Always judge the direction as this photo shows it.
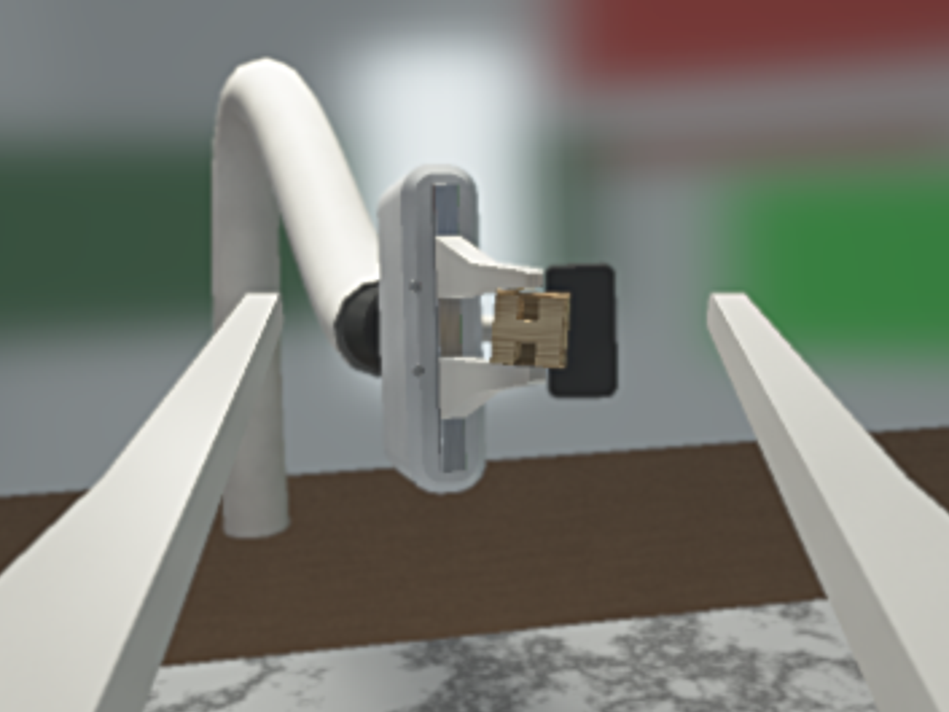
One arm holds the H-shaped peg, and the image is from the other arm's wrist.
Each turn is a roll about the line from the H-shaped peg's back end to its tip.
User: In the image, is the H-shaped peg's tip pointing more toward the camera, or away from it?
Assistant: Toward

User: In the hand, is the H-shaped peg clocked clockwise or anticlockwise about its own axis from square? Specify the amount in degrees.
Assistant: 6 degrees clockwise
